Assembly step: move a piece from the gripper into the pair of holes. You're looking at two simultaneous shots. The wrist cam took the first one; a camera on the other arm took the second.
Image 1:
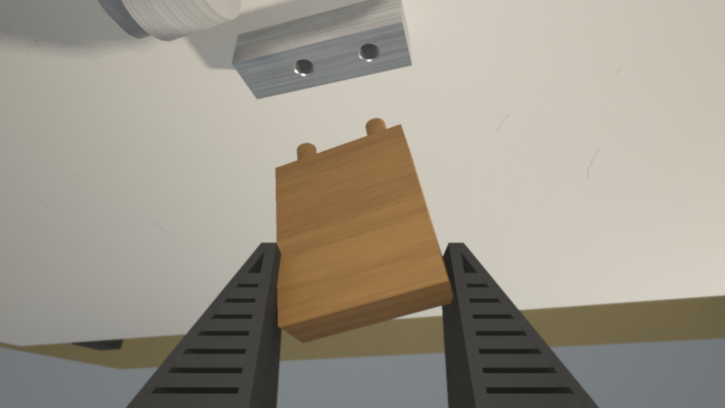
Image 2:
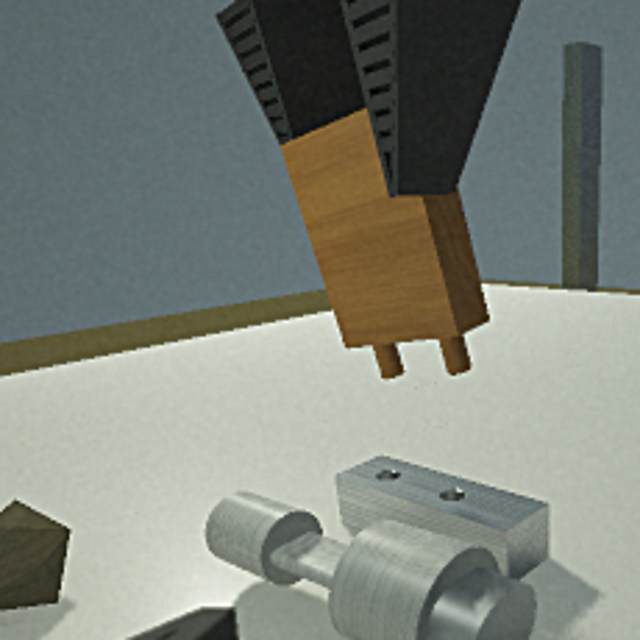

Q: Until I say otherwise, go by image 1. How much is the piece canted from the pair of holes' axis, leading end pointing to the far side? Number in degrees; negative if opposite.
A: 9
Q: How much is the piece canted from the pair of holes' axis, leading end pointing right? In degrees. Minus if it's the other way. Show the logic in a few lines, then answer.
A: Leading end at (340, 137)
50 mm back along its center line: (359, 256)
If it were straight, that would be at (336, 269)
The difference has a component of 22.0 px right
At about 3.44 px/mm, that's 22.0 / 3.44 = 6.4 mm
Its tail end leans asin(6.4 / 50) = 7° that way, so its leading end points left
Final answer: -7
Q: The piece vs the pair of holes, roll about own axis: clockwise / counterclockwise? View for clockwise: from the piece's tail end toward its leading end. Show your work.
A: Across its leading end, its midline runs from (297, 152) to (384, 121)
Matched to the pair of holes, that would run from (297, 150) to (384, 122)
So it's rolled about 2° counterclockwise
Final answer: Counterclockwise
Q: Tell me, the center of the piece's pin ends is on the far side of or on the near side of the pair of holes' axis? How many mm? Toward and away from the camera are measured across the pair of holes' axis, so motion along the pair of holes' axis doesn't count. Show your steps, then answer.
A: Image 1: leading end at (340, 137), pair of holes at (335, 60)
Image 2: leading end at (425, 374), pair of holes at (419, 484)
Let g be the gap along the axis, d the offset away from image 1's camera, and s the offset to the right in image 1
s ≈ 2.7 mm
In image 1 it looks 25.8 mm out along the axis: 0.66 g + 0.75 d - 0.01 s = 25.8
In image 2 it looks 4.3 mm across the axis (right is positive): 0.91 d - 0.41 s = 4.3
Solving: g = 32.4 mm, d = 5.9 mm
Final answer: 5.9 mm to the far side
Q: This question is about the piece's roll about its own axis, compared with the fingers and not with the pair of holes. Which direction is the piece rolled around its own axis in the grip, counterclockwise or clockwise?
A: Counterclockwise
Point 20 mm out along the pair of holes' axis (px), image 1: (334, 98)
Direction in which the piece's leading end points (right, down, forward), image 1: [-0.14, -0.78, 0.61]
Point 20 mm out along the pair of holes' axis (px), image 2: (414, 421)
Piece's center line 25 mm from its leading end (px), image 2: (401, 287)
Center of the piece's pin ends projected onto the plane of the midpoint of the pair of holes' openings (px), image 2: (433, 476)
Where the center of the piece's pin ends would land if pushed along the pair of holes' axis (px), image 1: (342, 72)
